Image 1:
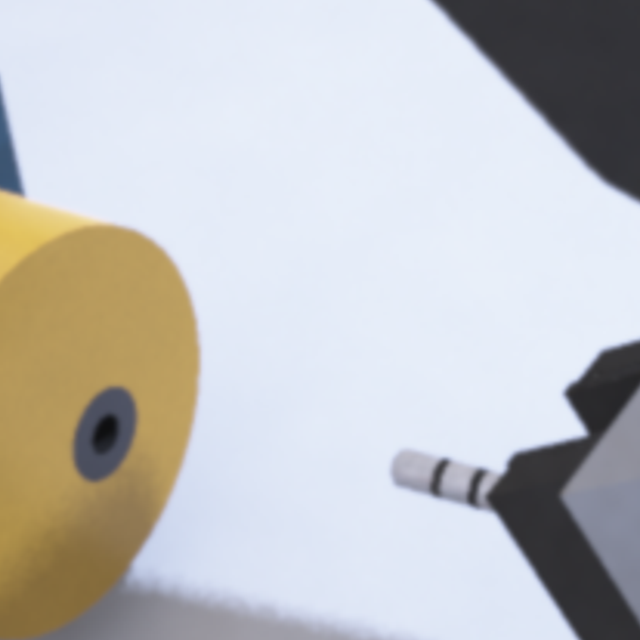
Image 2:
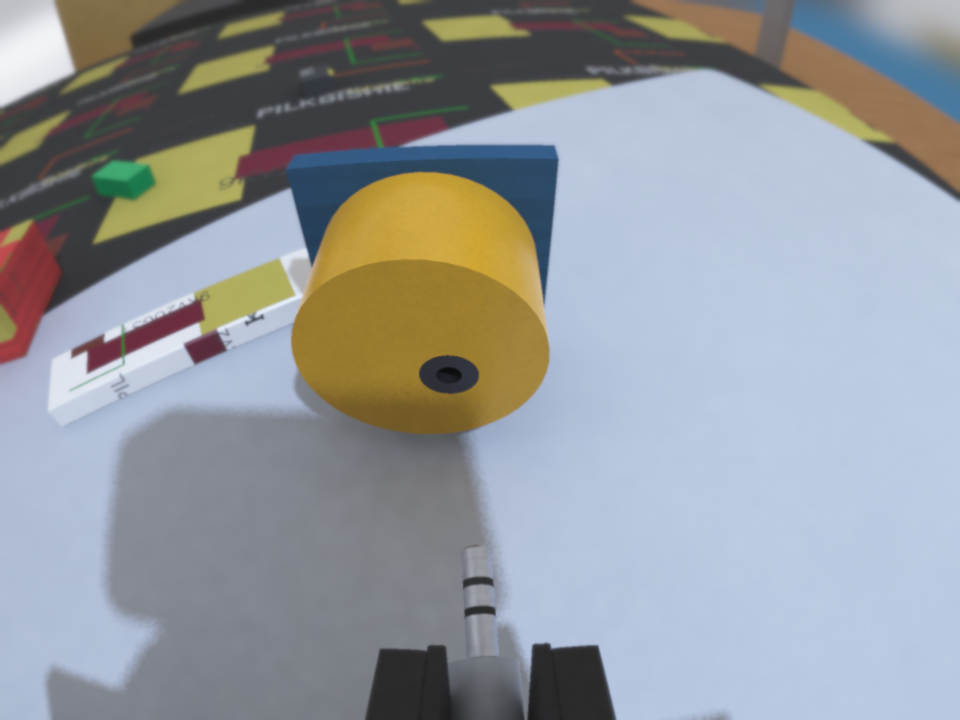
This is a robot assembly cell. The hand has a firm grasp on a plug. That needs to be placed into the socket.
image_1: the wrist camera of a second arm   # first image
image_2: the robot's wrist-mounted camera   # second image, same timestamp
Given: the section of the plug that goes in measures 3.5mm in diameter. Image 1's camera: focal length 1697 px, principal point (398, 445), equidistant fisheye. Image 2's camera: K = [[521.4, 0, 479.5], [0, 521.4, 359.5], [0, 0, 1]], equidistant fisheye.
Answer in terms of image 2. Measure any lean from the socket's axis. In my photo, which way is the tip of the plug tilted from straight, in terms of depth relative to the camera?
Away from the camera
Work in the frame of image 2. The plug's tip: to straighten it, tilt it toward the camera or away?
Toward, by 2°.
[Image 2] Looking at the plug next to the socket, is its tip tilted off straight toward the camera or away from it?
Its tip is tilted off away from the camera.
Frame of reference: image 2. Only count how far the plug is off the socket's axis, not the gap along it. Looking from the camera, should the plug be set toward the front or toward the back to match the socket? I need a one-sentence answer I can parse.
It should be set toward the back.
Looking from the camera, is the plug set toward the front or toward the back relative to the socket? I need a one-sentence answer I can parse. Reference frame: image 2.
It is set toward the front.
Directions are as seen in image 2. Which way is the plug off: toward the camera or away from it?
Toward the camera, 4.8 mm.
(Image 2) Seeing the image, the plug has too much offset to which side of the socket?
The right
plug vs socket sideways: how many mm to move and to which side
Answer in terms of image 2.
4.0 mm, left
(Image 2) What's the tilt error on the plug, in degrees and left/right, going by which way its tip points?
3° left
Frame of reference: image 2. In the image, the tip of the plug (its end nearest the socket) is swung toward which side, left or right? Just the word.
left
